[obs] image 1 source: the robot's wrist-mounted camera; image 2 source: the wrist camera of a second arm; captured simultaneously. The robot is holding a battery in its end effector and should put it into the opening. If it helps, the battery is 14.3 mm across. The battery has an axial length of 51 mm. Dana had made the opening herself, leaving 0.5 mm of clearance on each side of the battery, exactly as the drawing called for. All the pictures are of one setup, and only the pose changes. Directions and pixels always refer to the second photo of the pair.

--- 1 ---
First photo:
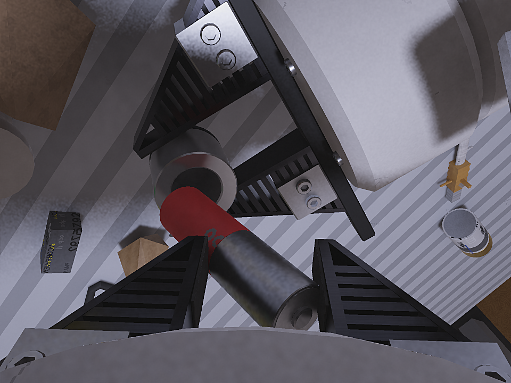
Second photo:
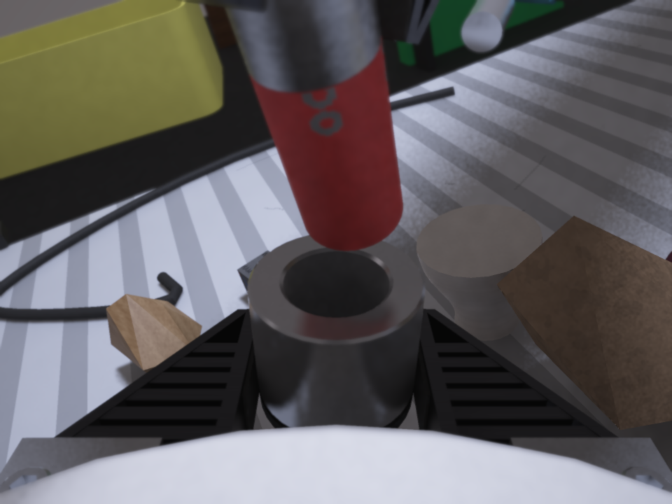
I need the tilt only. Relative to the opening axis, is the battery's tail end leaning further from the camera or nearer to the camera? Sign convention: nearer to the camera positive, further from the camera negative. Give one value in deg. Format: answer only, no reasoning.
+18
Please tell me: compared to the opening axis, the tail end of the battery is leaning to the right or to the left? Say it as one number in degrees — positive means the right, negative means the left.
-10
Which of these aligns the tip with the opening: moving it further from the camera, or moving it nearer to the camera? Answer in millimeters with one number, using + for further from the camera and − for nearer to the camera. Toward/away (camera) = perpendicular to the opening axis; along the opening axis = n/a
-5.0
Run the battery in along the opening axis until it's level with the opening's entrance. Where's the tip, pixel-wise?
[352, 259]
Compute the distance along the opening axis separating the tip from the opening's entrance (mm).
8.3 mm

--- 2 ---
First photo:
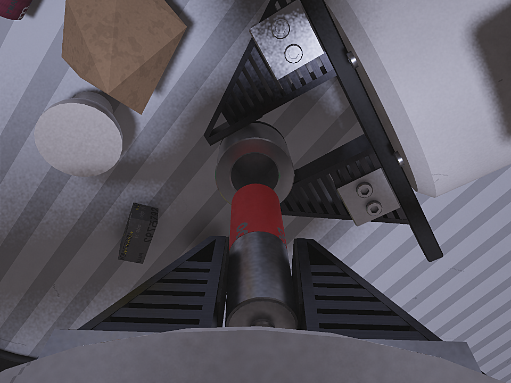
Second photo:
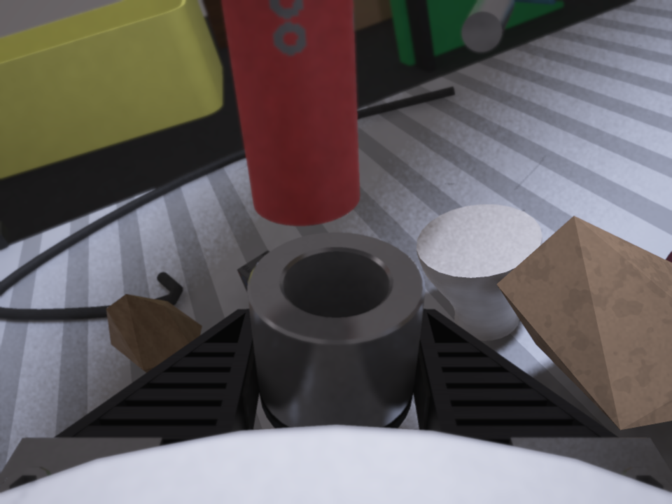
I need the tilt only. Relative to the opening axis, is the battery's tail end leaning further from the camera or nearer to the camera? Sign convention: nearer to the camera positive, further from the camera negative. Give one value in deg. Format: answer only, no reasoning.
-2
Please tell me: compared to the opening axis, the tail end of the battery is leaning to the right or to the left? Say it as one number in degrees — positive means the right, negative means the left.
-3
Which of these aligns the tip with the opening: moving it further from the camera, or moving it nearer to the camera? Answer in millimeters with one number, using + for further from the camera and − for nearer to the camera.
-2.5
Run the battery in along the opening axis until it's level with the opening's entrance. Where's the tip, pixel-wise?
[309, 269]
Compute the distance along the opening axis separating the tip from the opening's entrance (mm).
11.6 mm

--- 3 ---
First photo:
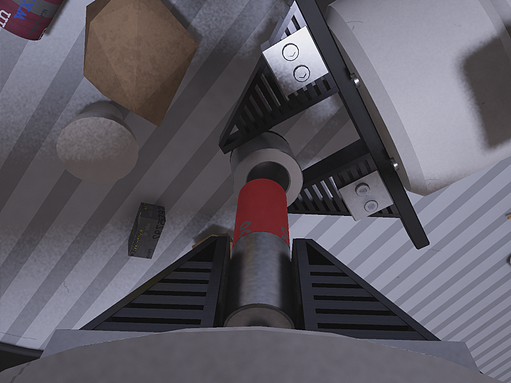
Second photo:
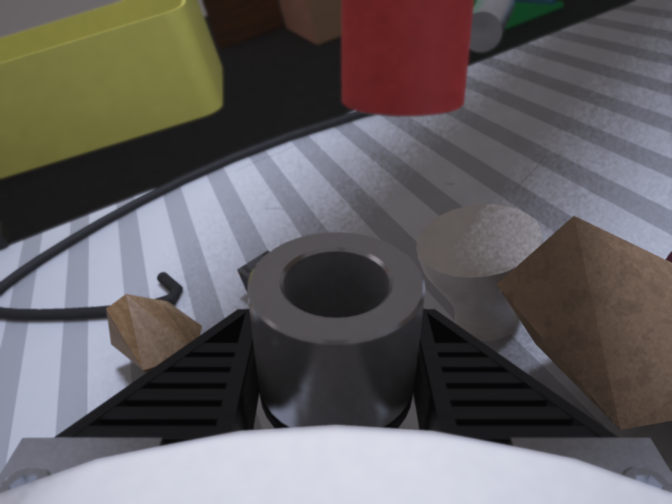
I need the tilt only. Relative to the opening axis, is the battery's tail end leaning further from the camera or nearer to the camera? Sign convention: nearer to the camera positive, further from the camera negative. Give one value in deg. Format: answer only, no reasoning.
-8
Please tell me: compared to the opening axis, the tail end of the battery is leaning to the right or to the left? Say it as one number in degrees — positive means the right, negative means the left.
-1
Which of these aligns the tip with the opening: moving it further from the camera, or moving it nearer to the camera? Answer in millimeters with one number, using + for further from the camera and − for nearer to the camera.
-1.7
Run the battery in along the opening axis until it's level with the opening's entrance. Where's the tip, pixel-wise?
[390, 274]
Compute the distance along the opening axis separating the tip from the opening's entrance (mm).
25.4 mm
